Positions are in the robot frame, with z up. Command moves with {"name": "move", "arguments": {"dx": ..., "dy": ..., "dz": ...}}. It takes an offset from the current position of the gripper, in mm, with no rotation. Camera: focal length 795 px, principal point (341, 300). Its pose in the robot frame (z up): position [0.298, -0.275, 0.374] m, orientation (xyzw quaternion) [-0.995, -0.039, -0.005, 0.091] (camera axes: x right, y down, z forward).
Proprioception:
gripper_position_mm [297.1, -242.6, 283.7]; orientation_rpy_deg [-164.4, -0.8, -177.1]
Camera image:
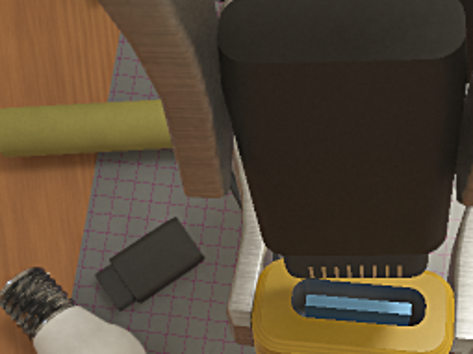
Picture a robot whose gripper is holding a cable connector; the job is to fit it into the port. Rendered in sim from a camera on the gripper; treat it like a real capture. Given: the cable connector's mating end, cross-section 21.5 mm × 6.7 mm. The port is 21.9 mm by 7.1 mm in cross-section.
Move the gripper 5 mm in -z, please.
{"name": "move", "arguments": {"dx": 0.0, "dy": 0.0, "dz": -5.0}}
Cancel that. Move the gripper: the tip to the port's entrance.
{"name": "move", "arguments": {"dx": 1.1, "dy": -4.7, "dz": -10.2}}
